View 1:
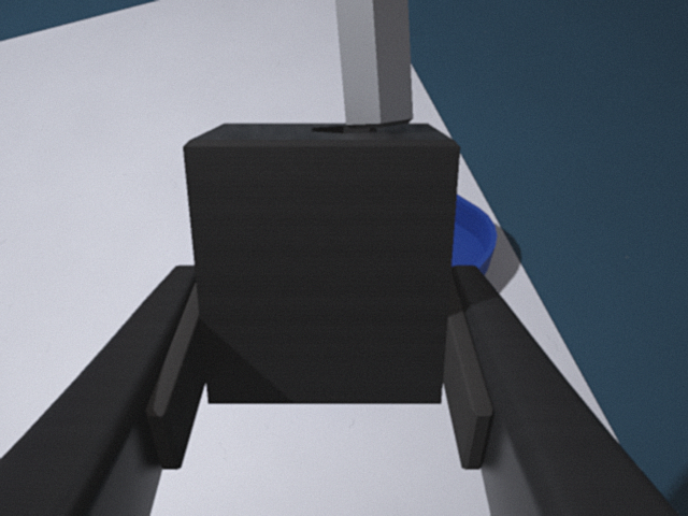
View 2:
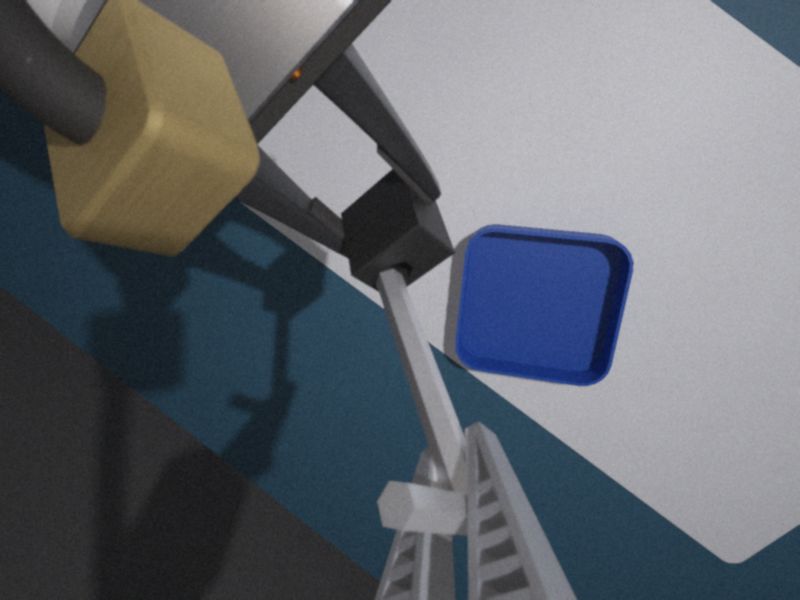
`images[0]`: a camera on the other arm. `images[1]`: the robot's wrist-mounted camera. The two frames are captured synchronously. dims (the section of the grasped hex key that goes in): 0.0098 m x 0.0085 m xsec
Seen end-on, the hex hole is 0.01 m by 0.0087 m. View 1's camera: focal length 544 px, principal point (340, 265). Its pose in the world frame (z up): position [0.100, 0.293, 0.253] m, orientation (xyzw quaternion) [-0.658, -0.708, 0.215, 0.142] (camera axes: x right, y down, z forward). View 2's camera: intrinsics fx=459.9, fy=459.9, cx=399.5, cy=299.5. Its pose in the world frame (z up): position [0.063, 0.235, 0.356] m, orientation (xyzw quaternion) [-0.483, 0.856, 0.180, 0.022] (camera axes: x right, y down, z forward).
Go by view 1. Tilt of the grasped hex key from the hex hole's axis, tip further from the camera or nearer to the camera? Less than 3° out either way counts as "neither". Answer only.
neither
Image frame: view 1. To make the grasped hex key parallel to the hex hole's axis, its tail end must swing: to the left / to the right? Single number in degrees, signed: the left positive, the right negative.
-5
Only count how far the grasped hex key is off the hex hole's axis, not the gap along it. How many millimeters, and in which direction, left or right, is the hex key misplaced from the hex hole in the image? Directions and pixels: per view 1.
5 mm, right
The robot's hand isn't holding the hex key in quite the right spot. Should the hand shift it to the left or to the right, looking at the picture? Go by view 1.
It should shift it to the left.
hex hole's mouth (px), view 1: (343, 129)
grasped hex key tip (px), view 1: (378, 124)
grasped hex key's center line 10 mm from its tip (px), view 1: (373, 41)
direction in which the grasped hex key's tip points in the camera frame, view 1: [0.09, 0.94, 0.33]
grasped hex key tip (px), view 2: (388, 277)
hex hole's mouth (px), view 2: (400, 271)
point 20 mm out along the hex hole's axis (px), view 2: (411, 314)
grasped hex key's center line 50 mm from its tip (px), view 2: (430, 396)
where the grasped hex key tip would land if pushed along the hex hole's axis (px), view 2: (388, 276)
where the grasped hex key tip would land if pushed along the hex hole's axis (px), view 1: (378, 130)
